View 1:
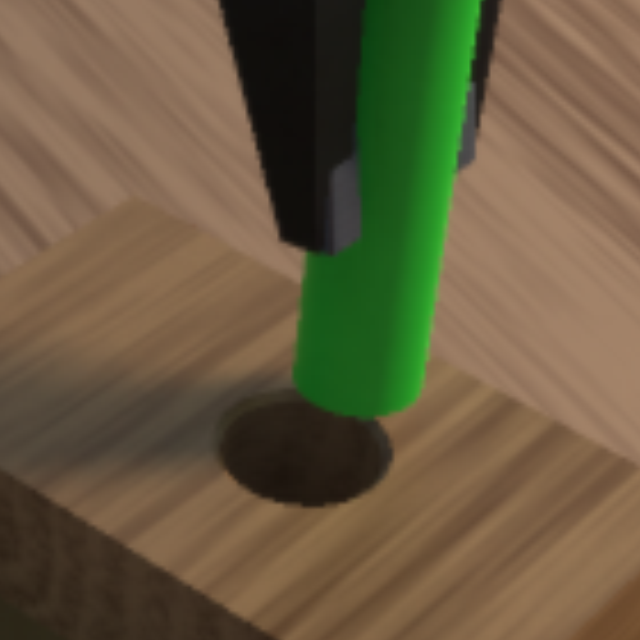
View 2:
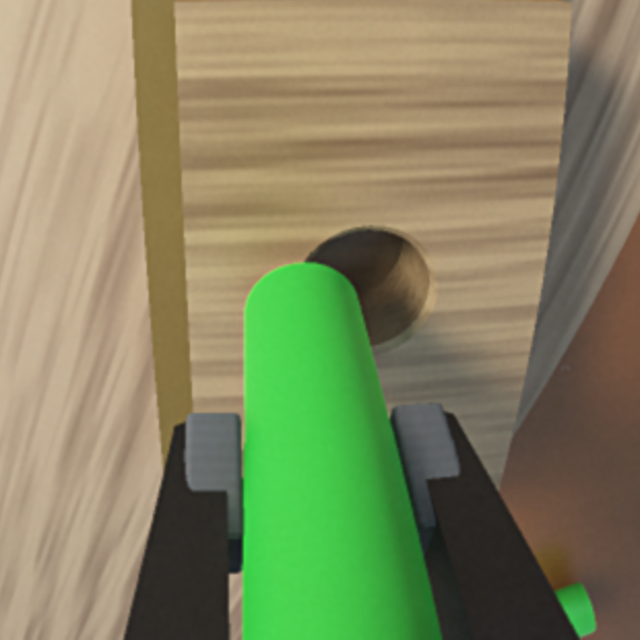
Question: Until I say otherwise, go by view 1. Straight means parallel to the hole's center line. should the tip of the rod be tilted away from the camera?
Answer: yes
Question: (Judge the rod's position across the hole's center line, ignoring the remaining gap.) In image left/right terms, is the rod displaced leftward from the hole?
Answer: No
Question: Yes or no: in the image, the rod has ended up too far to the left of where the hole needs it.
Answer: No
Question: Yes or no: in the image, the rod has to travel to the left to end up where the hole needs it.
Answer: Yes
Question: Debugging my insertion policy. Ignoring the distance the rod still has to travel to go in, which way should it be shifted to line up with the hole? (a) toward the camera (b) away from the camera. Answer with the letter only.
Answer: a
